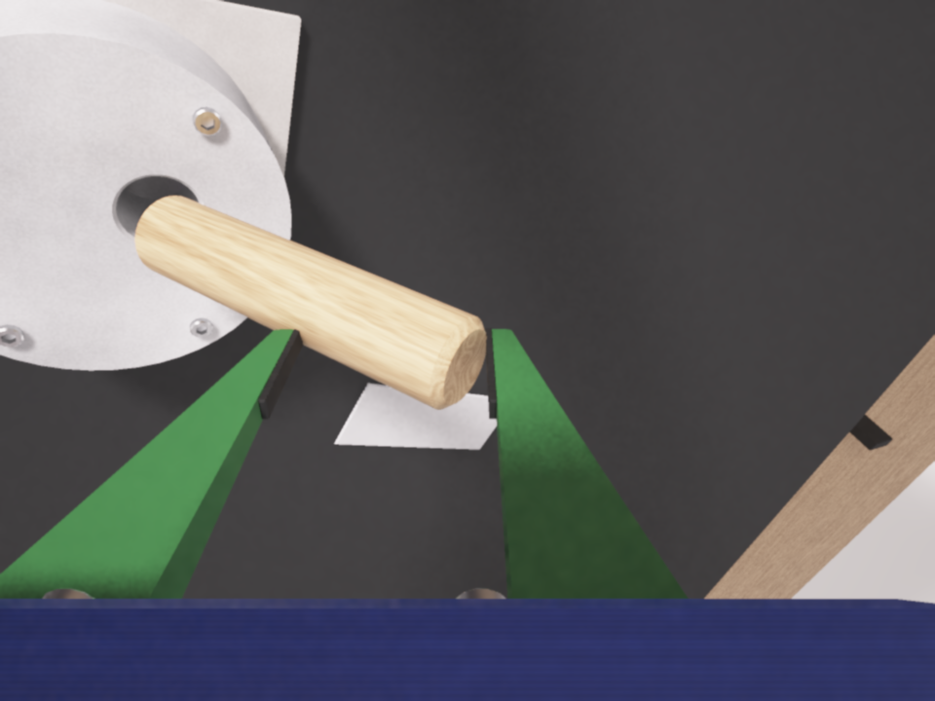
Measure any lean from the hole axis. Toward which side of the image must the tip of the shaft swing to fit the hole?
Right
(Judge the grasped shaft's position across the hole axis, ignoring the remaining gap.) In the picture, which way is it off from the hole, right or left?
right
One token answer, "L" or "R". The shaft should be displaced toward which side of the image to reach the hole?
L
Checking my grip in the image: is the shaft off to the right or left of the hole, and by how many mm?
Right, 0.8 mm
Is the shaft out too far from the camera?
No
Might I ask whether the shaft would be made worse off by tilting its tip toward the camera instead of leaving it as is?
No
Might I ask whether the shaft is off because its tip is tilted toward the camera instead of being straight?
No
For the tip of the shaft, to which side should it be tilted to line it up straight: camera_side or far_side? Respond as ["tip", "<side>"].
["tip", "camera_side"]
